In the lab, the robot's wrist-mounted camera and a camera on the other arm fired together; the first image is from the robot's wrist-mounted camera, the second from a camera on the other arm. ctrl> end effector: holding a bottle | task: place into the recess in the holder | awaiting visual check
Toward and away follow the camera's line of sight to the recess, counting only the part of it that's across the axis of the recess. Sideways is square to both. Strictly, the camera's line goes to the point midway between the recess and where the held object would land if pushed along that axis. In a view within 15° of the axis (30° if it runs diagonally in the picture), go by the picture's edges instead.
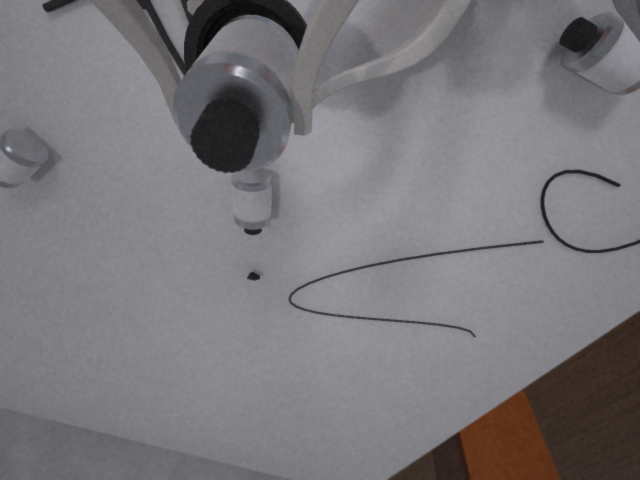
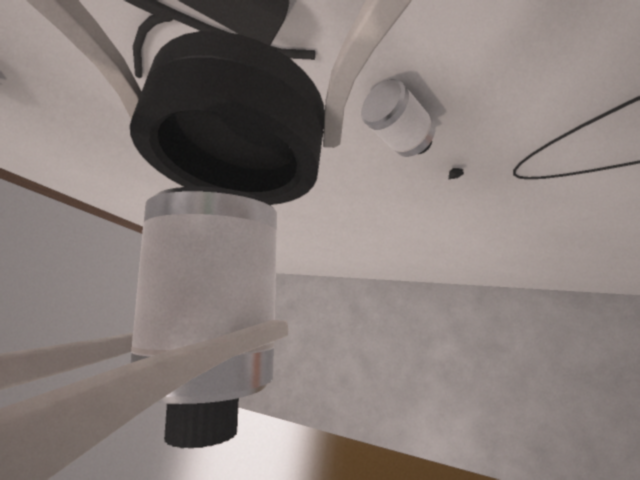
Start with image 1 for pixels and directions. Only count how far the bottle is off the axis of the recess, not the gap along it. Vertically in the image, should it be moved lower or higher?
Lower

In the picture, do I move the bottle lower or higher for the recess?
Move it lower in the picture.

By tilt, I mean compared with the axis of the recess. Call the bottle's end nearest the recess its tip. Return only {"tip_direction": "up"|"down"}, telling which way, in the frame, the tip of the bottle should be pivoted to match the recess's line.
{"tip_direction": "down"}
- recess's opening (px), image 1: [250, 66]
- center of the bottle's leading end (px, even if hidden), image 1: [258, 64]
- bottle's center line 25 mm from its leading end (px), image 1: [247, 90]
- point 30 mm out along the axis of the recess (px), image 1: [240, 78]
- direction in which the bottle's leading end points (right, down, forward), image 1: [0.04, -0.73, 0.68]
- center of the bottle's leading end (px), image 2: [214, 205]
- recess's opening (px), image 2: [228, 163]
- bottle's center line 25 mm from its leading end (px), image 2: [210, 289]
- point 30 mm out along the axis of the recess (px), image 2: [209, 245]
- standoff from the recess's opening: 19.7 mm
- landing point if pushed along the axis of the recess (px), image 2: [228, 150]
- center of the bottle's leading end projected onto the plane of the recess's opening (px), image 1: [263, 57]

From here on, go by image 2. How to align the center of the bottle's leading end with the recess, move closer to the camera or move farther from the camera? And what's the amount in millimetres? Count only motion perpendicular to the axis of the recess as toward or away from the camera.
7.3 mm farther

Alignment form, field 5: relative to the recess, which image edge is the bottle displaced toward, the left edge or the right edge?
Left edge
